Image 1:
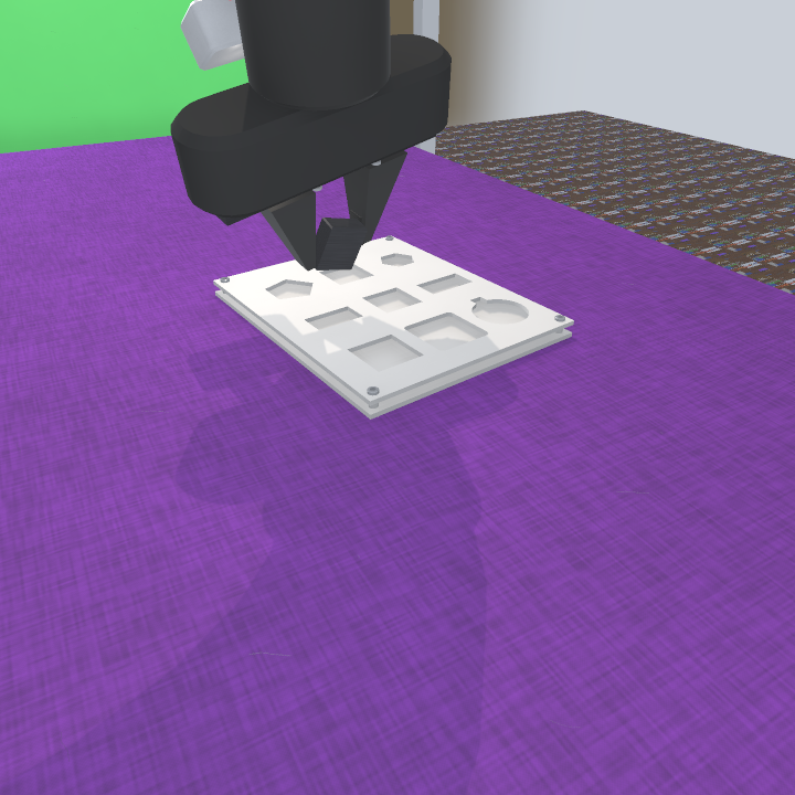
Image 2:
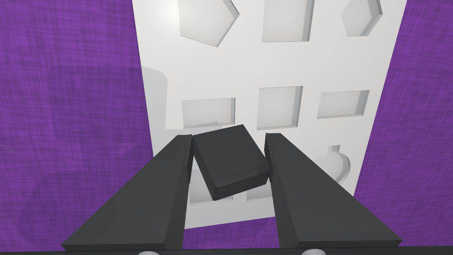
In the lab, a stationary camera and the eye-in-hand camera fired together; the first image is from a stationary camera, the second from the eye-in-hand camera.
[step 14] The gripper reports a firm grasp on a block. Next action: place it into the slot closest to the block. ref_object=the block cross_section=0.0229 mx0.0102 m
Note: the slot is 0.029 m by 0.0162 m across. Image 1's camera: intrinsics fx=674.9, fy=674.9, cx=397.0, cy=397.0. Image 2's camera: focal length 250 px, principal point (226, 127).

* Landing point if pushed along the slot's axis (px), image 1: (332, 317)
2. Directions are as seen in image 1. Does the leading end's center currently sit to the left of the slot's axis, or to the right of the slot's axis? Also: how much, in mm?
Left, 1 mm
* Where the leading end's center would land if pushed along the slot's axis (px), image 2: (208, 111)
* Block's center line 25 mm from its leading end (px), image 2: (241, 182)
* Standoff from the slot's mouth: 31 mm
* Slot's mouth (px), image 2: (209, 113)
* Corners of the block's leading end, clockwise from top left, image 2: (193, 135), (240, 124), (237, 138), (193, 149)
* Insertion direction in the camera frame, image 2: [-0.18, -0.41, 0.89]
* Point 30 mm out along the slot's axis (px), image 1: (330, 267)
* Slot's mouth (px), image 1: (333, 317)
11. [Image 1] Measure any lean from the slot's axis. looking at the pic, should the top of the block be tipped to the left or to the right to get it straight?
left
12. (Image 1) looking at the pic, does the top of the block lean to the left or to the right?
right
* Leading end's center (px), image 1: (329, 265)
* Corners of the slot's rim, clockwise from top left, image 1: (303, 319), (347, 306), (363, 316), (319, 330)
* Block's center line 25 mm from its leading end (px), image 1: (344, 225)
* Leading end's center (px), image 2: (217, 136)
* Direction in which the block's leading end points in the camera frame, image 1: [-0.38, 0.70, 0.60]
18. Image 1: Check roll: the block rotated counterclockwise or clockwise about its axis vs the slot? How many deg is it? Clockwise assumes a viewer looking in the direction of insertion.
0°
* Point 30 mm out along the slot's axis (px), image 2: (217, 137)
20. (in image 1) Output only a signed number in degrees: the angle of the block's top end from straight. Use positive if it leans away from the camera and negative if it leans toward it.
-10
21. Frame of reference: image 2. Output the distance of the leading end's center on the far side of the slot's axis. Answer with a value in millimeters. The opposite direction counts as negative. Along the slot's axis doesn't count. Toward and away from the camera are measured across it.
-1
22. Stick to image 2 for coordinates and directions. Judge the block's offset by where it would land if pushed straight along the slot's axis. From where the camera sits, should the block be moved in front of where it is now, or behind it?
behind
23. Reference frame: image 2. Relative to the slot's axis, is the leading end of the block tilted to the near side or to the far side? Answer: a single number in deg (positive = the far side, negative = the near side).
-22
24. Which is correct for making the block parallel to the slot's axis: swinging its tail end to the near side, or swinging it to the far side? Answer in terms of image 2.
Near side
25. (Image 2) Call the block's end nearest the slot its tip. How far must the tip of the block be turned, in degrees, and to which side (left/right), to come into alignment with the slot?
8 degrees, right
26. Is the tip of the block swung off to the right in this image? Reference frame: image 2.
No.
